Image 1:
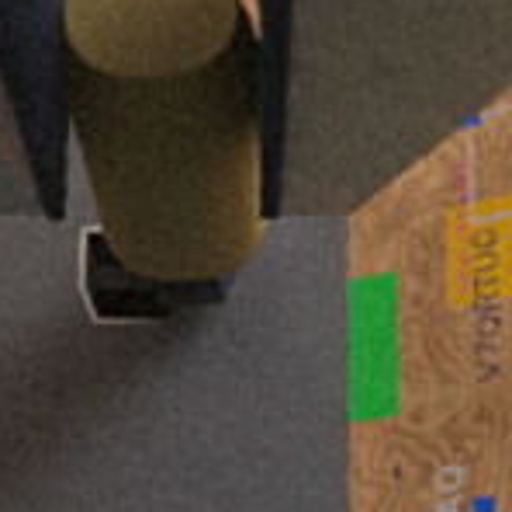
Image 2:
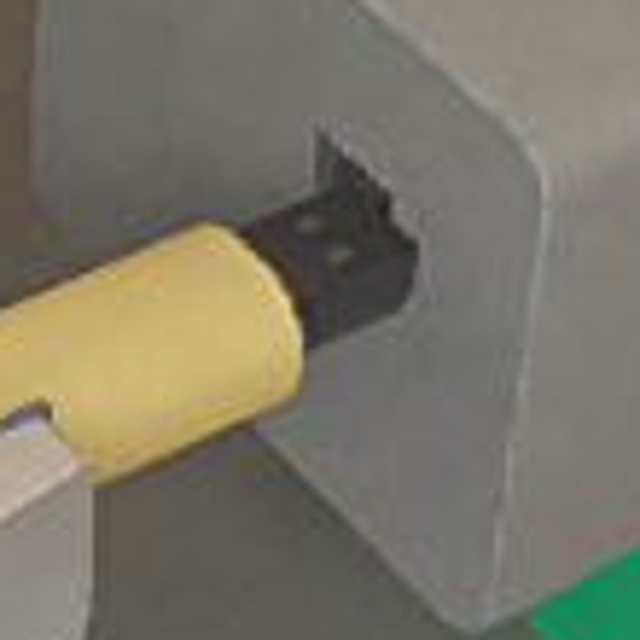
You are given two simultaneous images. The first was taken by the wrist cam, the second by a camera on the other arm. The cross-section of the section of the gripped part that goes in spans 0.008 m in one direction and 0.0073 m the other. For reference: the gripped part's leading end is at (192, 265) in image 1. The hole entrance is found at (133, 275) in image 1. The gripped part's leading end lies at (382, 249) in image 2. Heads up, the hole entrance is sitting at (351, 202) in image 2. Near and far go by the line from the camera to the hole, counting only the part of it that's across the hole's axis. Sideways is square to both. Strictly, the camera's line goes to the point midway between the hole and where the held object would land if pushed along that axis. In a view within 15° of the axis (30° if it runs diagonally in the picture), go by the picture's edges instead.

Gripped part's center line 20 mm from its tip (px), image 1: (178, 178)
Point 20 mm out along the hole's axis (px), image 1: (115, 198)
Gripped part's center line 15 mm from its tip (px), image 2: (214, 324)
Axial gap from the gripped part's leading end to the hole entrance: 1.5 mm
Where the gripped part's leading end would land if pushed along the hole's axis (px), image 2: (398, 241)
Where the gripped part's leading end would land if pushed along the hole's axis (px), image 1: (193, 270)

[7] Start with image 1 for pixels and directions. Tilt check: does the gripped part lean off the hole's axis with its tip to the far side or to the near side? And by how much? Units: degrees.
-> Near side, 2.0°

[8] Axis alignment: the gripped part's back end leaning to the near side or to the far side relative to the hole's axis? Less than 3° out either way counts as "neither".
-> neither

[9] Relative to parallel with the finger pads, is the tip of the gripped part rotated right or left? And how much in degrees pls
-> Right, 1.9°

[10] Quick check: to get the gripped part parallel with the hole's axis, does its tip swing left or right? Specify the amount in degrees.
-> Left, 0.6°

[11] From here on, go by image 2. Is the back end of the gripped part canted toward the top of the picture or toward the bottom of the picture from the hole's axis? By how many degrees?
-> Up, 1.9°

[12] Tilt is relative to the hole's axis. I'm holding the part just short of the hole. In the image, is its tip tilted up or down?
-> Down
